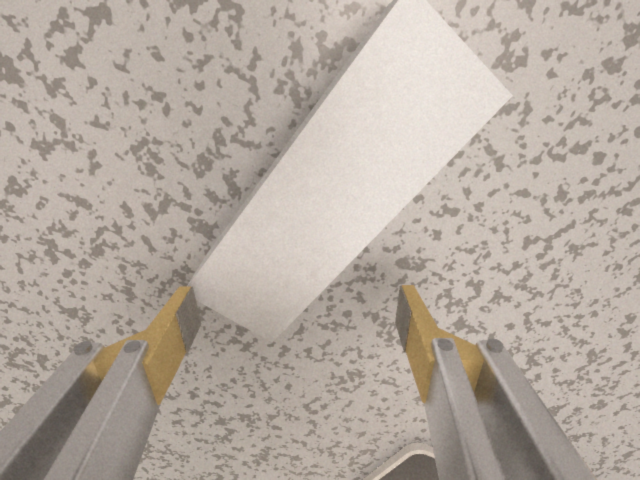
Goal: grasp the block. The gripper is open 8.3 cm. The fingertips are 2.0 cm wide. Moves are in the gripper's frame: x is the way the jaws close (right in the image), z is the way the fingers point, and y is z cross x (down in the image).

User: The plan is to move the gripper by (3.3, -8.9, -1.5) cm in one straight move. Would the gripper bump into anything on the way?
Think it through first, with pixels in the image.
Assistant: Path of the gripper's tip: (297, 305) to (413, 56)
Height above the table: 3.5 cm to 5.0 cm
Nothing is in the way.
Answer: No.

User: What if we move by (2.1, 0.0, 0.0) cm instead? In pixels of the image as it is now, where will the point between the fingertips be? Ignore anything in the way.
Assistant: (348, 304)

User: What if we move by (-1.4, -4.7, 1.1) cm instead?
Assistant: (256, 186)

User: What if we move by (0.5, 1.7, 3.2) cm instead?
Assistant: (312, 291)

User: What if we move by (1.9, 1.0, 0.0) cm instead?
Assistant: (342, 323)
